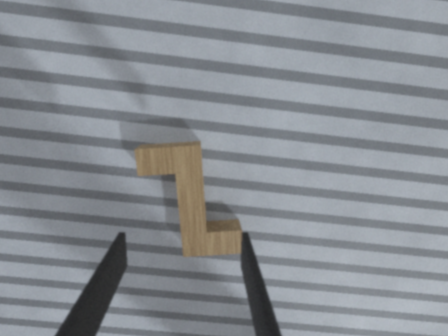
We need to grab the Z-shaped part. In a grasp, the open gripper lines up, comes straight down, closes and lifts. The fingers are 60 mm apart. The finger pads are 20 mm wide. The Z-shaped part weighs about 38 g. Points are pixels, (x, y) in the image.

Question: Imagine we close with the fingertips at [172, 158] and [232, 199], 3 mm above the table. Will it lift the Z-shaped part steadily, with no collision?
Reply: No
